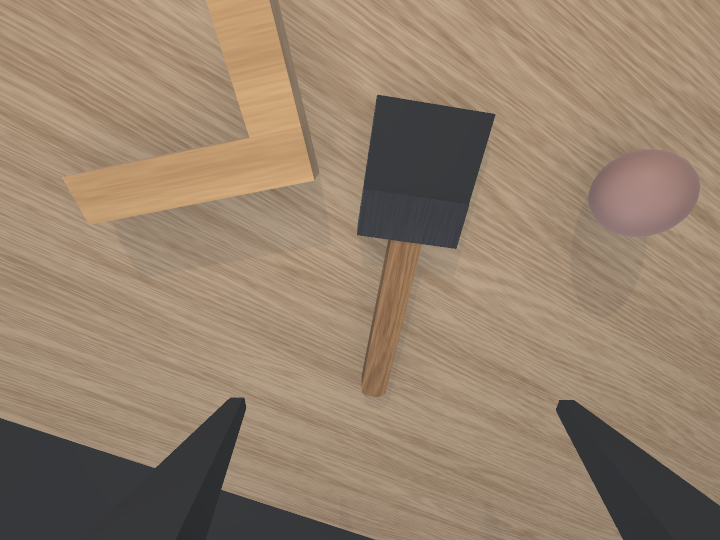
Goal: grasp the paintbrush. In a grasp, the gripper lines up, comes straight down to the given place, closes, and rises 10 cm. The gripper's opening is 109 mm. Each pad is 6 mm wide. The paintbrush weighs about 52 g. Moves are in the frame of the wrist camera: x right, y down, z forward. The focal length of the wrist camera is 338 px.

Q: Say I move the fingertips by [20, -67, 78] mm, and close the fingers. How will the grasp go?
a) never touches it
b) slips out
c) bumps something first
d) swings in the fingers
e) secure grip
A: e
